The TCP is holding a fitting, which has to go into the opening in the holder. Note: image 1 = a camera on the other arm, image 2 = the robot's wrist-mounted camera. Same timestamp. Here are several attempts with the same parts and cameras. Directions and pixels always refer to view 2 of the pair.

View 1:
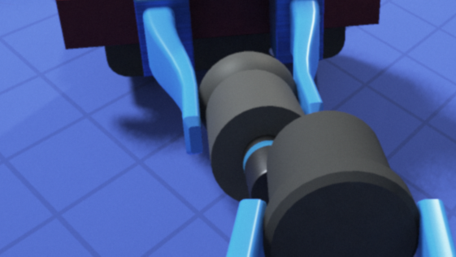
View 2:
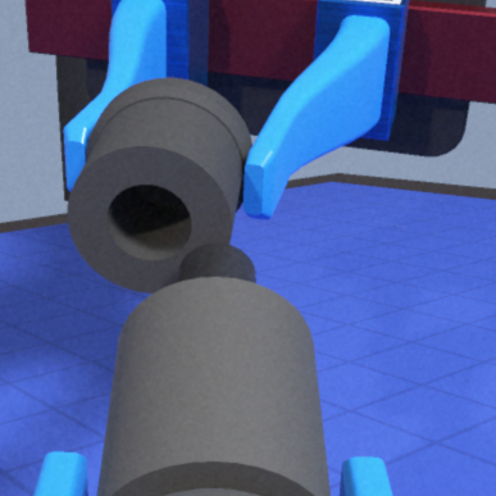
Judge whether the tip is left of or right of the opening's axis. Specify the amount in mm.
Right, 10.8 mm
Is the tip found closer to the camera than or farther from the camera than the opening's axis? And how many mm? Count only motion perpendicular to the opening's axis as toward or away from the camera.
Farther, 4.3 mm
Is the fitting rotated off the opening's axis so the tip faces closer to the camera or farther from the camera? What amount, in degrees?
Closer, 5.3°
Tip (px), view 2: (217, 272)
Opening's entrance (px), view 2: (149, 223)
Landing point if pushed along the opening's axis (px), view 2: (217, 269)
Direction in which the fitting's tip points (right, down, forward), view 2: [0.00, -0.58, 0.81]

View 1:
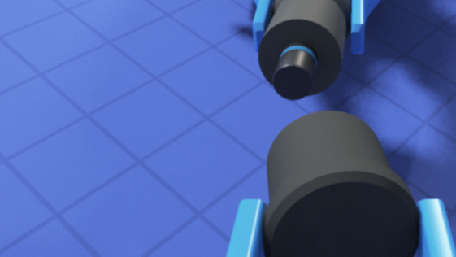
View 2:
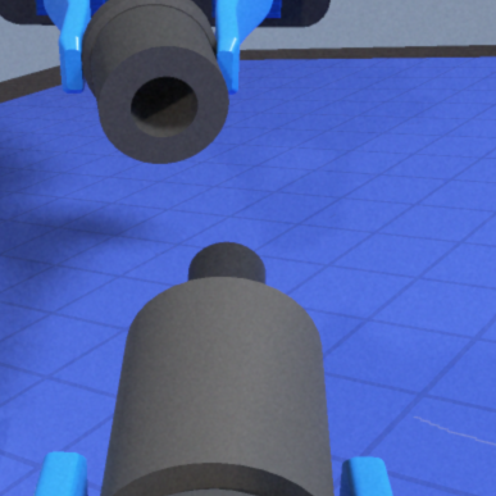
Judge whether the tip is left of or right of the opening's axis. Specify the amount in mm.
Right, 2.1 mm
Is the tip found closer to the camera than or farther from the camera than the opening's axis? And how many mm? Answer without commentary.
Farther, 3.5 mm
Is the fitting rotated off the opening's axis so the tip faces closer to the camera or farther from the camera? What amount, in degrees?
Farther, 2.8°
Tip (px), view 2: (227, 271)
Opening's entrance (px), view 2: (164, 107)
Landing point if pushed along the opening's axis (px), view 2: (180, 121)
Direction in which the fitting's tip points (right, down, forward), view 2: [0.03, -0.59, 0.81]

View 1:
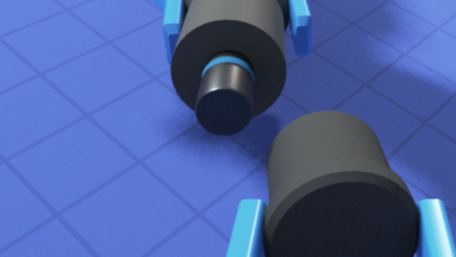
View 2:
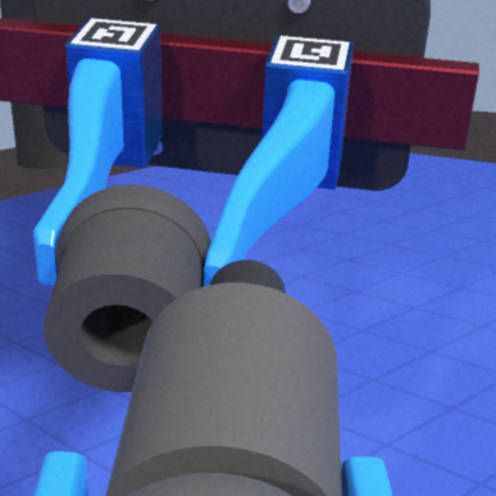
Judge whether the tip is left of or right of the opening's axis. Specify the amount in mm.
Right, 17.7 mm
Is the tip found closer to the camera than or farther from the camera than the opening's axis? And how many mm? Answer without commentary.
Closer, 12.9 mm
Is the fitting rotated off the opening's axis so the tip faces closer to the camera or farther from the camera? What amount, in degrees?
Farther, 2.4°
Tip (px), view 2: (247, 290)
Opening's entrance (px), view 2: (119, 335)
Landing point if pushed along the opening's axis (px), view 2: (247, 279)
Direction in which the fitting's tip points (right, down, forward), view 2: [0.08, -0.51, 0.86]

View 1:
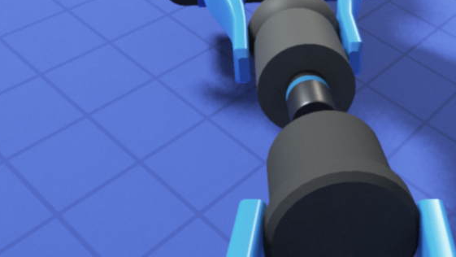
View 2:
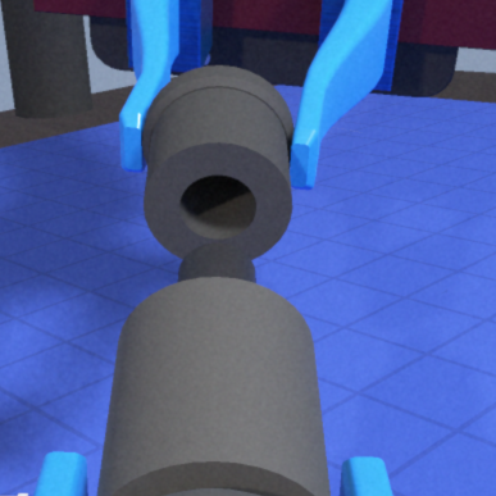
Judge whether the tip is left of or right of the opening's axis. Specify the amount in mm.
0.0 mm
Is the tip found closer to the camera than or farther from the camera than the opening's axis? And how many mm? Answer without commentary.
0.0 mm
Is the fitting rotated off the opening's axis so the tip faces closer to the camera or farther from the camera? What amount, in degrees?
0.0°
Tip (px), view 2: (217, 272)
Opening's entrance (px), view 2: (217, 207)
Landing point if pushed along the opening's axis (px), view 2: (217, 207)
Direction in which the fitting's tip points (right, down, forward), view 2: [0.00, -0.58, 0.81]

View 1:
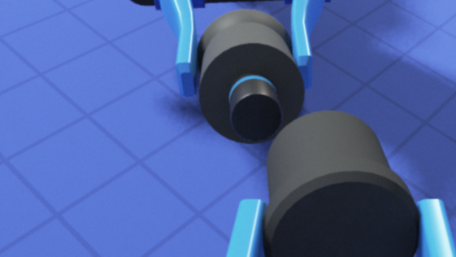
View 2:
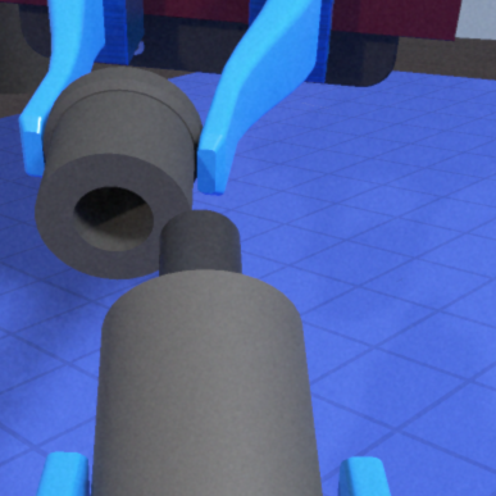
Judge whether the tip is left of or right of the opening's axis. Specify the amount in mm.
Right, 12.2 mm
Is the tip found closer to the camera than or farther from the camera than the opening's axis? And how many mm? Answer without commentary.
Closer, 6.5 mm
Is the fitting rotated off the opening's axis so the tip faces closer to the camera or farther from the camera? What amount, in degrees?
Closer, 9.0°
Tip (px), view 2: (199, 236)
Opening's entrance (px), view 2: (113, 219)
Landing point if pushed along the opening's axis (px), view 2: (201, 191)
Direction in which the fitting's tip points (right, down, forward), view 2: [-0.04, -0.73, 0.68]

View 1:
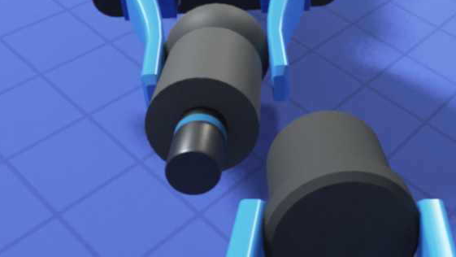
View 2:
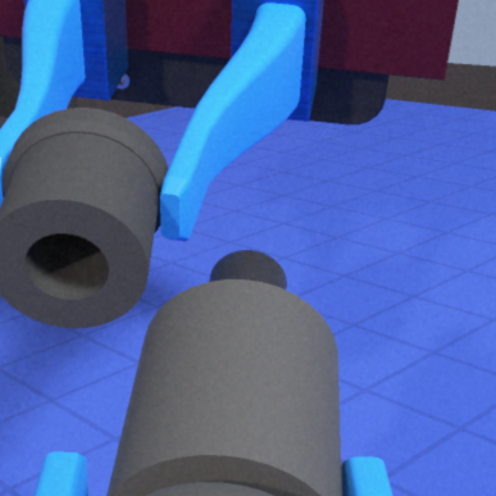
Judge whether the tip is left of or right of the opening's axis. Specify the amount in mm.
Right, 25.4 mm
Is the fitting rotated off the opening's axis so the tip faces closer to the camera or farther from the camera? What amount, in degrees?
Farther, 2.0°
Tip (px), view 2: (248, 280)
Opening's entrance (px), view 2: (66, 267)
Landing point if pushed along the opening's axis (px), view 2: (248, 276)
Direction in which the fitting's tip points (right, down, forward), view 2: [0.08, -0.56, 0.83]
